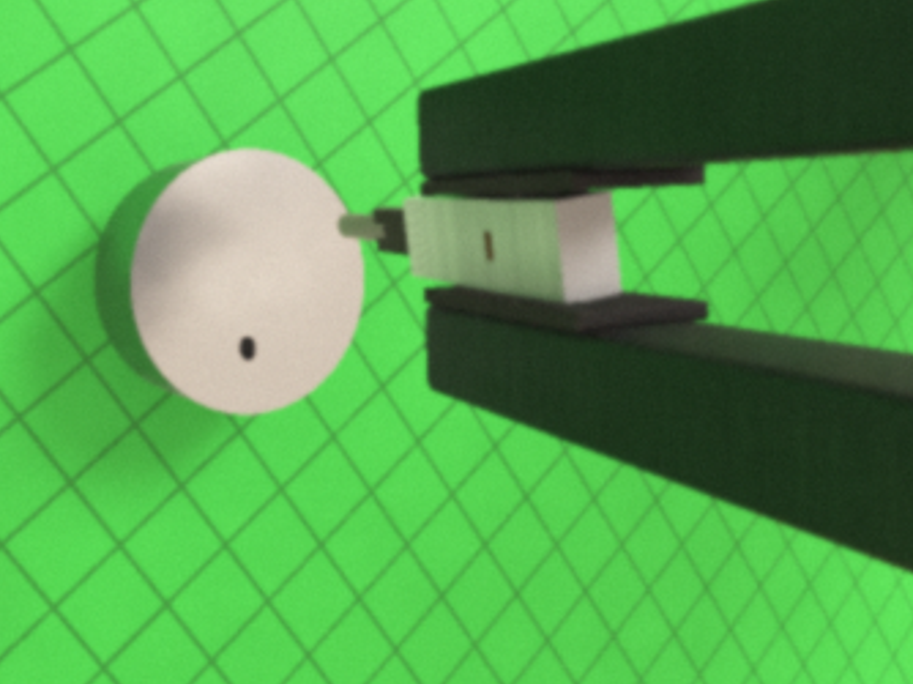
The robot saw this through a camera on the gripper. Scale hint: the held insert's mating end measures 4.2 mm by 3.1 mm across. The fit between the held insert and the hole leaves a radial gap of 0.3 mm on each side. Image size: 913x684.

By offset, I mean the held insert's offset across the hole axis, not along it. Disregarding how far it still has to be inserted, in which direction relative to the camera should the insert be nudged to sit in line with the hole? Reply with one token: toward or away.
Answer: toward
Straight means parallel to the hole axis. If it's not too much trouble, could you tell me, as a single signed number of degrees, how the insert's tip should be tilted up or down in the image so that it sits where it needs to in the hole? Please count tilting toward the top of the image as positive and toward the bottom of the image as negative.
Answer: -5°
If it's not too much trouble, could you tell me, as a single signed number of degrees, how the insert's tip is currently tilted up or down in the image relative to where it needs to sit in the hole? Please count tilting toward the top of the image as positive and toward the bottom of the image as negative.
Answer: +5°
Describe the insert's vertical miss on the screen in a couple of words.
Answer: Too far up
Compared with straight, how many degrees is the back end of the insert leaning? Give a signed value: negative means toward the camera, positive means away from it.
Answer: -9°
